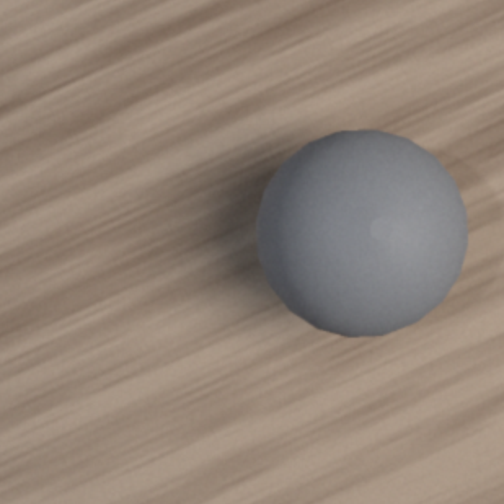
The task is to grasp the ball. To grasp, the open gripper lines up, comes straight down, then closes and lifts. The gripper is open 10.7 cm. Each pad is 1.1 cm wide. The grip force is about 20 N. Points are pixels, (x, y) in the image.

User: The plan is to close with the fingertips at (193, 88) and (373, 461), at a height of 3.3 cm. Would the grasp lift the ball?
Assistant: No.
